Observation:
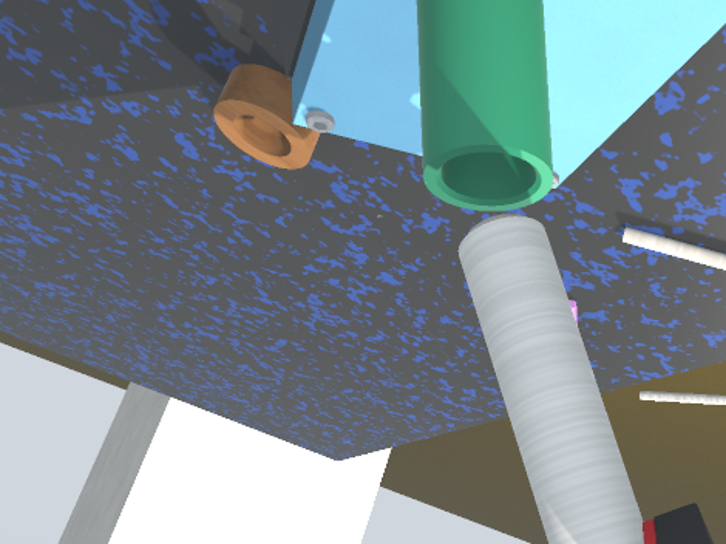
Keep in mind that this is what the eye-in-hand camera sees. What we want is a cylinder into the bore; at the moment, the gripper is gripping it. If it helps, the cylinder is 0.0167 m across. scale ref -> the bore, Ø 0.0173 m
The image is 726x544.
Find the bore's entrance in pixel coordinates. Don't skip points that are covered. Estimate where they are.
(489, 180)
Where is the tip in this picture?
(499, 234)
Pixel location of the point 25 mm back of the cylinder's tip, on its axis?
(538, 355)
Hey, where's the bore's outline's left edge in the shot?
(441, 180)
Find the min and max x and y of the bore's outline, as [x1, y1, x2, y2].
[440, 154, 536, 203]
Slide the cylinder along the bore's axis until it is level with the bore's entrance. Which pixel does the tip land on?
(497, 190)
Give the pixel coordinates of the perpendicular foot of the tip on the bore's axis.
(491, 225)
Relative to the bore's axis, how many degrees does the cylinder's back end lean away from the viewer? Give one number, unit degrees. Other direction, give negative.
-5.7
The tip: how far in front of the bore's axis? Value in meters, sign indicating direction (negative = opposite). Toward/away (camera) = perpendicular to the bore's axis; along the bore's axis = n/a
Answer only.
-0.0033
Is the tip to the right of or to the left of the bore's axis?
Right
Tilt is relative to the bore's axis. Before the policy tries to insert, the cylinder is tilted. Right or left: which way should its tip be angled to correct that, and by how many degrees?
Right, 13.8 degrees
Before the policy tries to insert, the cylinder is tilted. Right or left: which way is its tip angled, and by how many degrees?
Left, 13.8 degrees
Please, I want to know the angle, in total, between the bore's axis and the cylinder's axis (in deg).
14.9
